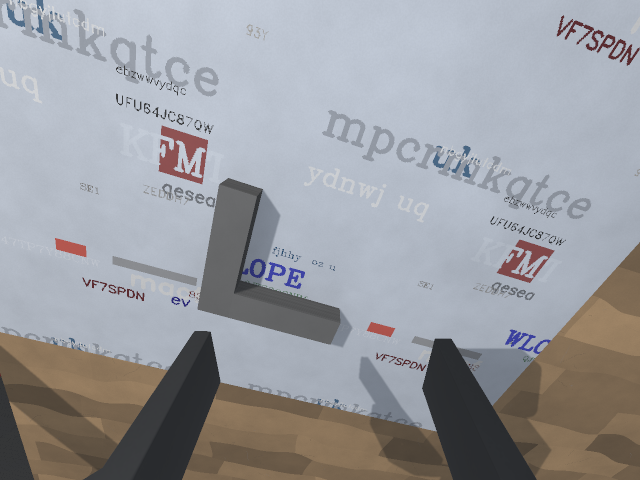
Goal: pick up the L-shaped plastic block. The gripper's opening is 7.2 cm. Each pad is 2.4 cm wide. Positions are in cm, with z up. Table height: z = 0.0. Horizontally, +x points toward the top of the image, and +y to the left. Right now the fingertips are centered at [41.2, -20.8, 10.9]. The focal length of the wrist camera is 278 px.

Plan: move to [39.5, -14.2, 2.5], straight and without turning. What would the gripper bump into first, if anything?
Nothing

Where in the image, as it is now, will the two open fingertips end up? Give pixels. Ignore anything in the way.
[165, 270] and [276, 273]

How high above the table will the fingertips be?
2.5 cm
